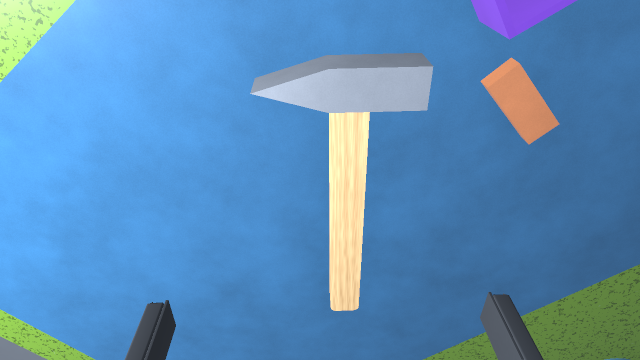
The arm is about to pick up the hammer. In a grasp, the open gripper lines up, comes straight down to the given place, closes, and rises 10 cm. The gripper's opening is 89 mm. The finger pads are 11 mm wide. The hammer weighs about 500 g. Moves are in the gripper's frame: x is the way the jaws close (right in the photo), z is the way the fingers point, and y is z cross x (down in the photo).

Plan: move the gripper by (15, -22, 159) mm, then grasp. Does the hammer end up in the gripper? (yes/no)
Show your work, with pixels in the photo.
Open fingertips: (265, 62) and (416, 60)
Their height above the table: 13 mm
Way in: a finger hits the hammer at (420, 76).
Answer: no
